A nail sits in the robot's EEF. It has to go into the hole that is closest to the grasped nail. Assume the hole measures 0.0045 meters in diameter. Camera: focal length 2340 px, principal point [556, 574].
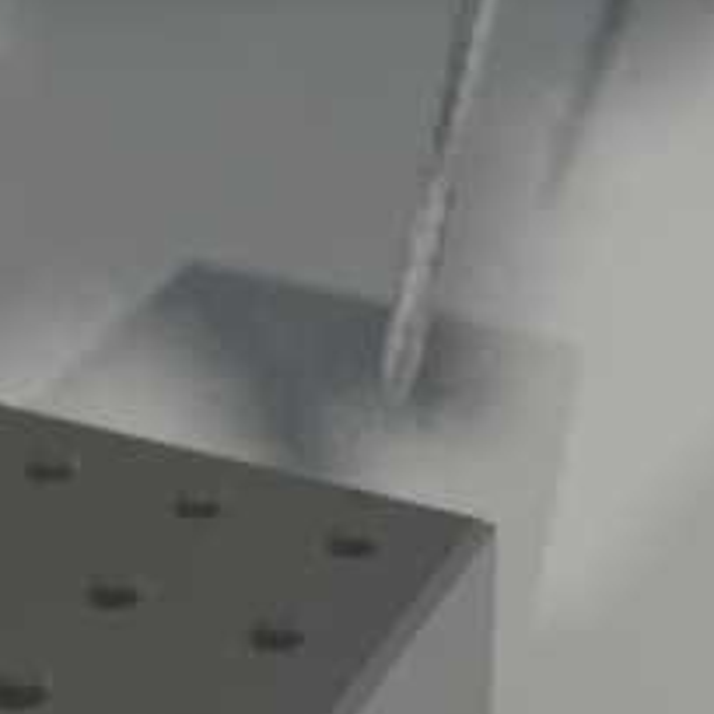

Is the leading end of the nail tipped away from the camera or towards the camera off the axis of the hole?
towards
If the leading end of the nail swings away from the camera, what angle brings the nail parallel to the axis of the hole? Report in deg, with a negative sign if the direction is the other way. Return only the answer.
10
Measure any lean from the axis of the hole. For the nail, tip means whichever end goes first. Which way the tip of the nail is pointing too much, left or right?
It points too much to the left.
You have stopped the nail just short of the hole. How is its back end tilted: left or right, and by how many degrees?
Right, 11°
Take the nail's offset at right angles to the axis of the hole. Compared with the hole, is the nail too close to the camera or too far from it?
Too close
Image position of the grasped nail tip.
[387, 420]
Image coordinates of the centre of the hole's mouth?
[352, 540]
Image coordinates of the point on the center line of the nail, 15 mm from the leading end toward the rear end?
[434, 201]
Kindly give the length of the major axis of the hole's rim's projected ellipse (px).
65
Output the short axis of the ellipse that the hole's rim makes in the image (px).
35
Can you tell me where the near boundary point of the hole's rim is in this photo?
[352, 557]
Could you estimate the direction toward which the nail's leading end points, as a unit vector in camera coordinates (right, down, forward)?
[-0.22, 0.89, 0.39]
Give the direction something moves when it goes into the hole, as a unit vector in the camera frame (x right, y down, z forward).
[-0.04, 0.83, 0.56]
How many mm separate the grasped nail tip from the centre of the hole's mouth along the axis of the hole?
11.4 mm
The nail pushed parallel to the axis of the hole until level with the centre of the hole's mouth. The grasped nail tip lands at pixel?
[387, 566]
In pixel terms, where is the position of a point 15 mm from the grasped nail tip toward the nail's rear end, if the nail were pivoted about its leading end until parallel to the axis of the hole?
[388, 210]
